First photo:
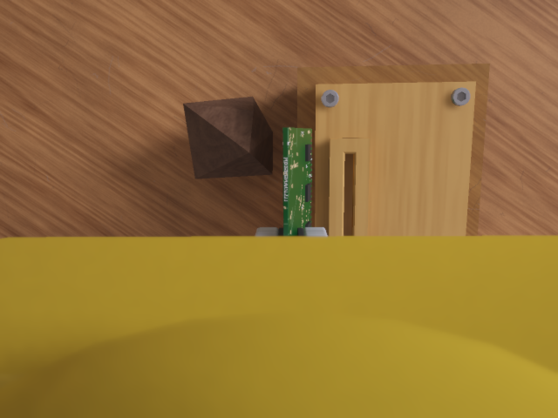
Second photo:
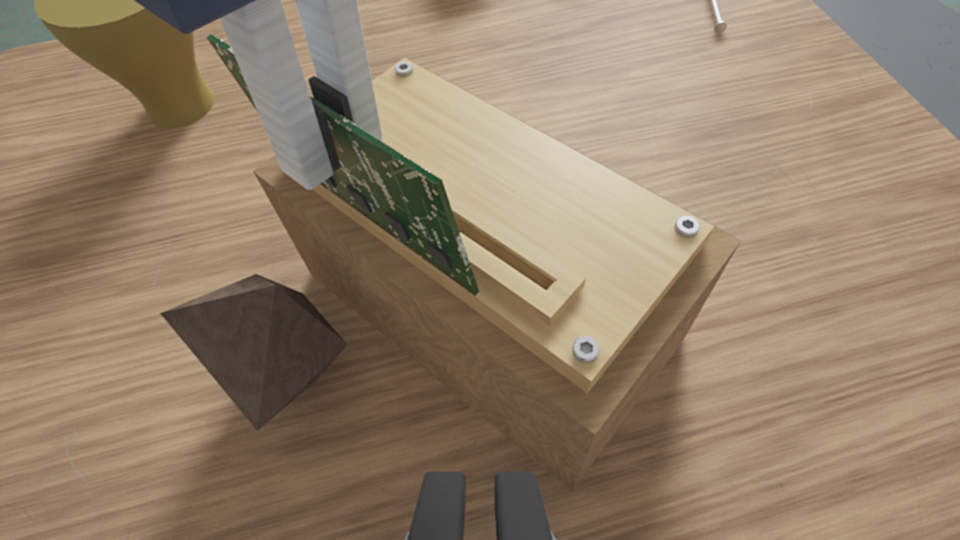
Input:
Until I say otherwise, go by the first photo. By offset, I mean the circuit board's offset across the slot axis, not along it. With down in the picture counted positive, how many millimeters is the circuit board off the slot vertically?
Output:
-10.4 mm

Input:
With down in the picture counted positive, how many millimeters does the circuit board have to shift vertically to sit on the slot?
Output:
10.4 mm

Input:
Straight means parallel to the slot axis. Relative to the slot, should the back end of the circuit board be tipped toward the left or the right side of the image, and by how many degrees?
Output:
Toward the right side, 7 degrees

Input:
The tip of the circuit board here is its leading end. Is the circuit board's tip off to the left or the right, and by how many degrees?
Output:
The right, 7°

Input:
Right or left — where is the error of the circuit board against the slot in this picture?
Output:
Left
